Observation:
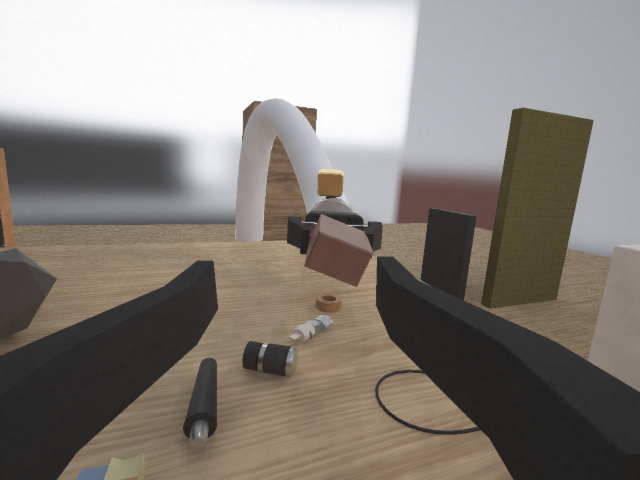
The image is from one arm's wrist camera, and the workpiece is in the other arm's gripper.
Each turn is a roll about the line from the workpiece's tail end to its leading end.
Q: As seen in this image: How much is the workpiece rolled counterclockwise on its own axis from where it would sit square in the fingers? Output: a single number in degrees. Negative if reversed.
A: -19.2

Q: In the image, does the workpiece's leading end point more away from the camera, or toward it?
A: toward

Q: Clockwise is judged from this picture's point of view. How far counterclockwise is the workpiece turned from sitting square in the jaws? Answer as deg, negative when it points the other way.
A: -19.2

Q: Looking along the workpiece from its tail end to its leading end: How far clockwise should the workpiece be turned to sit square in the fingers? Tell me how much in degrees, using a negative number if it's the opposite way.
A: 19.2
